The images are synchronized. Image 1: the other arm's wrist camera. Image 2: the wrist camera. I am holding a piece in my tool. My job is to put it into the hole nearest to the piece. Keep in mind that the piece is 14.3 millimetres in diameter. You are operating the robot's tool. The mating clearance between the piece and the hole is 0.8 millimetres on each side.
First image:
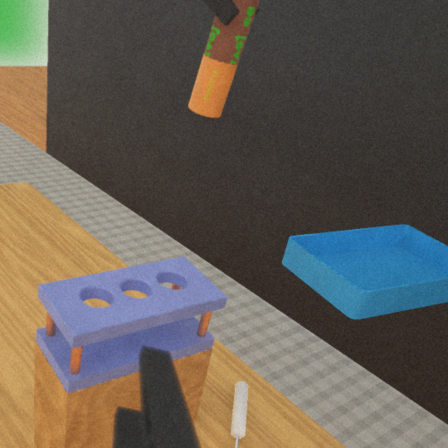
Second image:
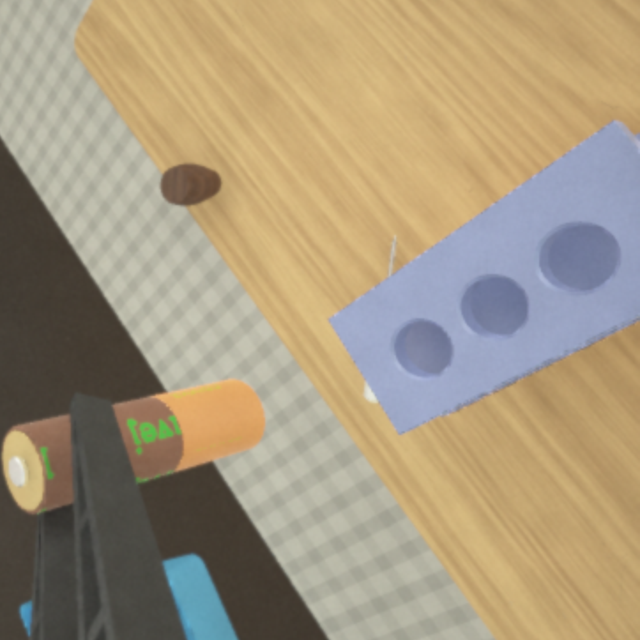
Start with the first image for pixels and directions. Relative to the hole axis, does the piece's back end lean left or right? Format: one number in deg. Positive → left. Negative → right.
-5.4
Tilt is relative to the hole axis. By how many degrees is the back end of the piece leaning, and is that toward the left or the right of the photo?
5.4°, toward the right.
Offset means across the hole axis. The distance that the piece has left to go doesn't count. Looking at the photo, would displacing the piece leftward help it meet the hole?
No
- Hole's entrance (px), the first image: (172, 279)
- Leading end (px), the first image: (204, 111)
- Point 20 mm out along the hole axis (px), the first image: (180, 246)
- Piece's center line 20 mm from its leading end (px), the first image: (219, 62)
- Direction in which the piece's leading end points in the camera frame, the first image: [-0.25, 0.78, 0.57]
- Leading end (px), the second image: (238, 414)
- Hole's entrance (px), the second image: (420, 349)
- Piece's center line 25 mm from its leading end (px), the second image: (142, 439)
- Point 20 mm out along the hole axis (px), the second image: (385, 359)
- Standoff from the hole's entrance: 85 mm
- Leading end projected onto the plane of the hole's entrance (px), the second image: (430, 356)
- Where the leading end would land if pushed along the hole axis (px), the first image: (167, 276)
